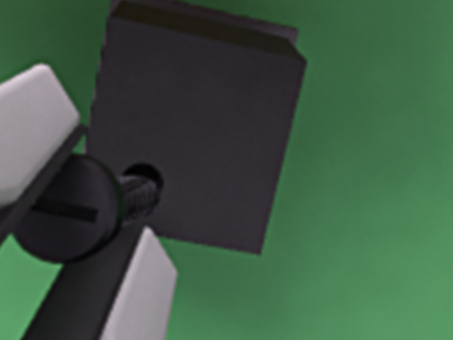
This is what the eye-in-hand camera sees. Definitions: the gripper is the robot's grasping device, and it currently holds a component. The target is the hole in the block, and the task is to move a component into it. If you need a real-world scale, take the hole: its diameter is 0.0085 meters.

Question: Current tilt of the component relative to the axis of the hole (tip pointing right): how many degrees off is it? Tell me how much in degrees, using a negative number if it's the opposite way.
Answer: +11.1
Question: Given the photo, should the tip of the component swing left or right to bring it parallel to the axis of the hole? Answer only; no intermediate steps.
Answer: left
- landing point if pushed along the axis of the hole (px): (142, 183)
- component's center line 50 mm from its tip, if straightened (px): (124, 301)
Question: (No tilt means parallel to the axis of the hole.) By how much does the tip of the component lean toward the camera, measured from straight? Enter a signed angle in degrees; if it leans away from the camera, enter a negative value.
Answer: -13.8°
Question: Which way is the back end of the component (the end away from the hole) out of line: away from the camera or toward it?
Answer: Toward it
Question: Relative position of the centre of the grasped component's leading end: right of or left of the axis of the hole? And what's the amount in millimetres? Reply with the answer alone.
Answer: 0 mm
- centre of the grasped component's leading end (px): (140, 196)
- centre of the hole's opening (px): (141, 182)
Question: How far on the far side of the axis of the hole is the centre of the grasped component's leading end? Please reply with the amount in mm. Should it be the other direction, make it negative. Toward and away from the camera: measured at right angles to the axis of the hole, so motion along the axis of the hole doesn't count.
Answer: 0
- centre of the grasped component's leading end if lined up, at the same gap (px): (139, 196)
